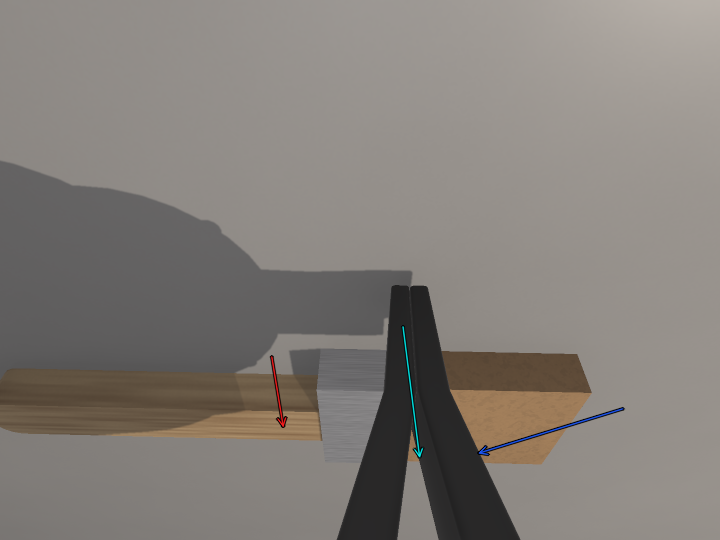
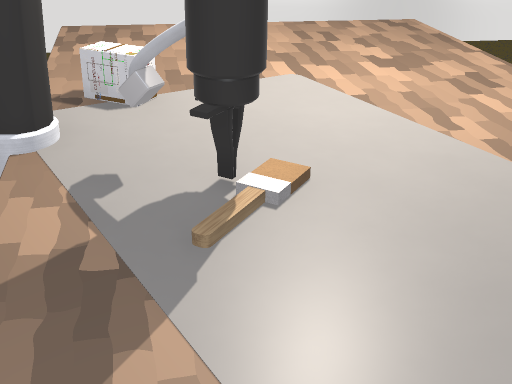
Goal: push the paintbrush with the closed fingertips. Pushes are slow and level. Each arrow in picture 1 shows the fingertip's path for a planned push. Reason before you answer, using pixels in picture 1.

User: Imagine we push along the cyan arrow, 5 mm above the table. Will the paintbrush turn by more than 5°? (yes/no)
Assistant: Center of mass: (330, 409)
Path: (403, 326) to (419, 456)
Looking along the push, its line passes 25 mm left of the center of mass.
Pushing on the left turns it clockwise.
Answer: yes
